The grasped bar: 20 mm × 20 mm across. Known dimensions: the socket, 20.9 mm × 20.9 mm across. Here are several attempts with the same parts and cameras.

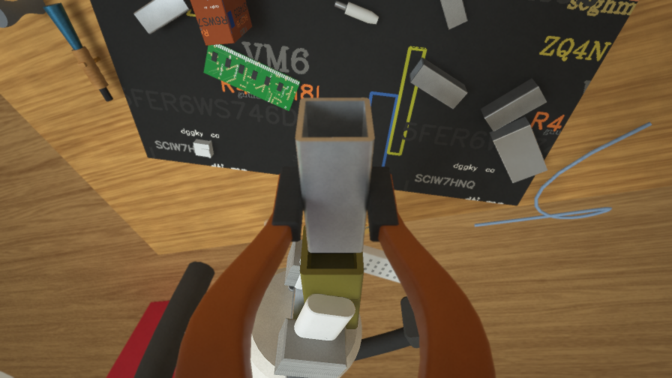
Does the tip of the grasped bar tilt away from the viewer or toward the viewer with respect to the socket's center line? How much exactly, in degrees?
1.6° away
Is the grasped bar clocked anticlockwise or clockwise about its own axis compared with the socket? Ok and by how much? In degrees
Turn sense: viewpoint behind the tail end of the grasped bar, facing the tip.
0.0°
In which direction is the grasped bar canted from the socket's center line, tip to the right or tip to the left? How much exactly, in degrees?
0.2° right
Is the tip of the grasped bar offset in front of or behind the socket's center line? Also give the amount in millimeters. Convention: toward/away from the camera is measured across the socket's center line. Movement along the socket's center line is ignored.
6 mm in front
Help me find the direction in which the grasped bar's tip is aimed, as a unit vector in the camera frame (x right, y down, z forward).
[0.00, 0.68, 0.74]
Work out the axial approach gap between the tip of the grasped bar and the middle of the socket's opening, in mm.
20

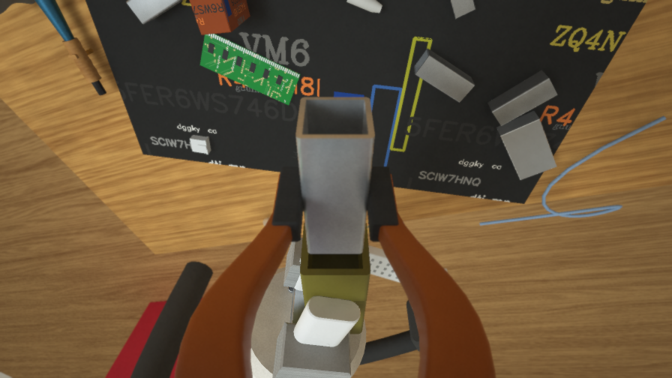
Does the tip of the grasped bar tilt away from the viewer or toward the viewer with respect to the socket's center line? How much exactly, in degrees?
0.0°
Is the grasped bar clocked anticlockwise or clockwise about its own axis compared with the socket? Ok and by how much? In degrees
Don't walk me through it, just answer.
0.0°
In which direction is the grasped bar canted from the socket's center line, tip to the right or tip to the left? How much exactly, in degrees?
0.0°
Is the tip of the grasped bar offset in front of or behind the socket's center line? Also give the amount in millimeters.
0 mm
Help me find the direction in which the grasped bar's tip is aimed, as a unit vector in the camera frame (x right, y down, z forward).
[0.00, 0.70, 0.72]
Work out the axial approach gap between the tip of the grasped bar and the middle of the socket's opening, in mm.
9

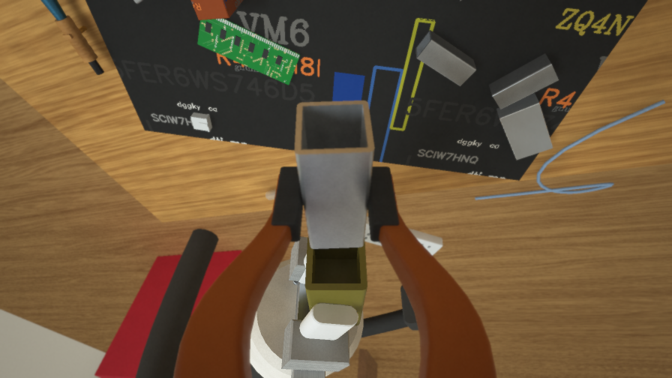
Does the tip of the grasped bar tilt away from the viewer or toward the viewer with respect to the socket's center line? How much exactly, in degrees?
0.1° toward
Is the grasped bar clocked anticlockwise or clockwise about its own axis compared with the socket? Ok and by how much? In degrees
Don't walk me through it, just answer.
1.9° anticlockwise
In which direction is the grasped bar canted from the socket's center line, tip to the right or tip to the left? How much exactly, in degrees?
0.9° right
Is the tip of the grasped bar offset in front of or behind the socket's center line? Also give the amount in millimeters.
3 mm behind
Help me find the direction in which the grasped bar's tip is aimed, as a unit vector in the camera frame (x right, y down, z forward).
[0.02, 0.59, 0.81]
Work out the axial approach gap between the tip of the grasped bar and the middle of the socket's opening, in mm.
26

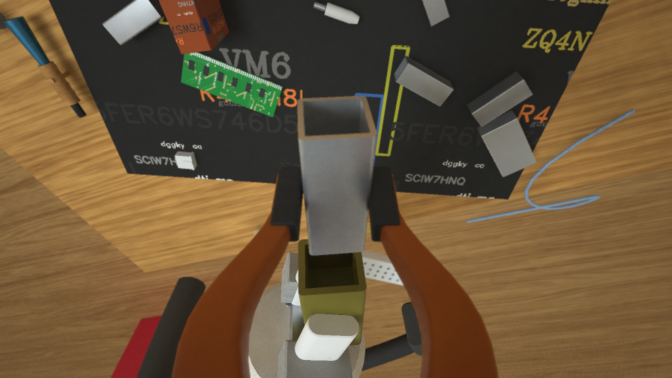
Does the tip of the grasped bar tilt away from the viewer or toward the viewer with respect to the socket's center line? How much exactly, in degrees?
0.2° away
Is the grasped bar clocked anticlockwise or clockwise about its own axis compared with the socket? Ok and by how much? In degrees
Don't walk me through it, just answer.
1.1° anticlockwise
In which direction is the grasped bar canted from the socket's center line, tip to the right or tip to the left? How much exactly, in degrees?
1.0° left
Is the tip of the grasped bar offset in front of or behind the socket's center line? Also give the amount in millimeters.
3 mm behind
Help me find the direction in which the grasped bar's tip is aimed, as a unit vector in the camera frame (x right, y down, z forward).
[0.00, 0.70, 0.72]
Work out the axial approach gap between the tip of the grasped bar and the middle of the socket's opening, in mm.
17

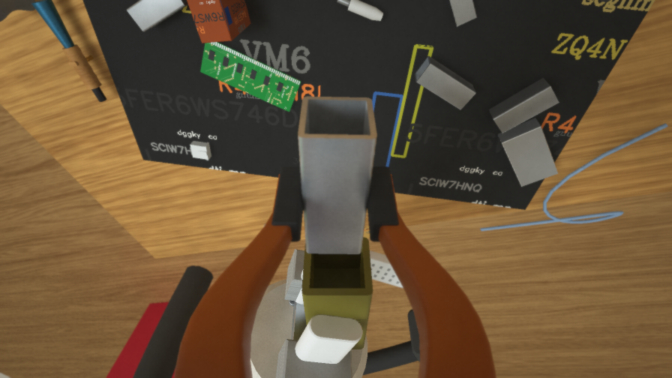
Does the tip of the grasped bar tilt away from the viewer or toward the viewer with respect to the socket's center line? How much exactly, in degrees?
0.0°
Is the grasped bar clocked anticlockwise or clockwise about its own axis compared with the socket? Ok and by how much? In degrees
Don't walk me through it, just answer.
0.0°
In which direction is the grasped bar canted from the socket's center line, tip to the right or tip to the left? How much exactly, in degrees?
1.3° left
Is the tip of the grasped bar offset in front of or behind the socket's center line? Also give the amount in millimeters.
6 mm behind
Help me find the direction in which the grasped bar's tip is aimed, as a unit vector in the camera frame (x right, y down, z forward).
[-0.02, 0.70, 0.72]
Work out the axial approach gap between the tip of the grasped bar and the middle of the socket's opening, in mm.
14

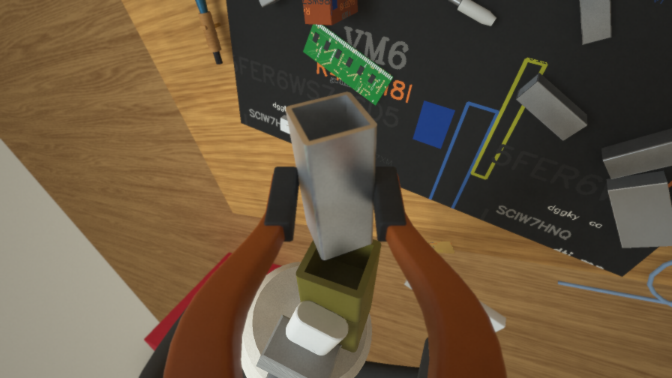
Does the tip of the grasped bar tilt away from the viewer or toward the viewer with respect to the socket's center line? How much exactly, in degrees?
0.5° toward
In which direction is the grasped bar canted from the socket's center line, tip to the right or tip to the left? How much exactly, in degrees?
3.0° right
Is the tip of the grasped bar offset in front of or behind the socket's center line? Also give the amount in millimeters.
6 mm behind
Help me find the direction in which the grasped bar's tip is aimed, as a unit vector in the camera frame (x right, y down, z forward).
[0.06, 0.70, 0.72]
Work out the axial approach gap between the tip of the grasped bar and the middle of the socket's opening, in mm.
9

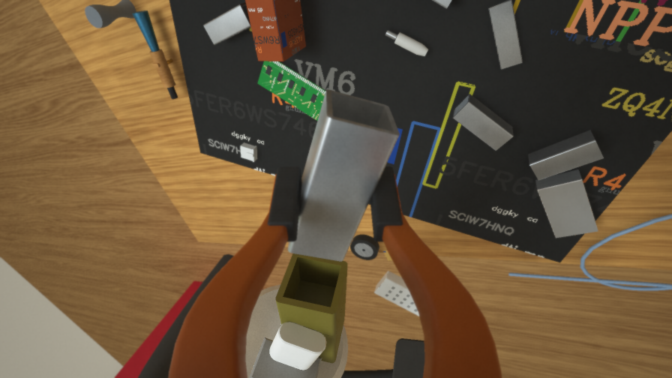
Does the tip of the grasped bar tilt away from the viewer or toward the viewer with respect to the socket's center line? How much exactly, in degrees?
5.6° toward
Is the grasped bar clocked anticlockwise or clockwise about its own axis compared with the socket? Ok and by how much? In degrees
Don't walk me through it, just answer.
13.9° anticlockwise
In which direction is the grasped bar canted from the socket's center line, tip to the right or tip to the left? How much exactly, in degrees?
16.4° left
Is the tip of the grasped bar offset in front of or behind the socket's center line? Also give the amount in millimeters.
3 mm in front
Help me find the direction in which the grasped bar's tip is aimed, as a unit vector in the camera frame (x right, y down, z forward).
[-0.28, 0.77, 0.58]
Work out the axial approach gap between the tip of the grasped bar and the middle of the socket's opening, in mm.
34
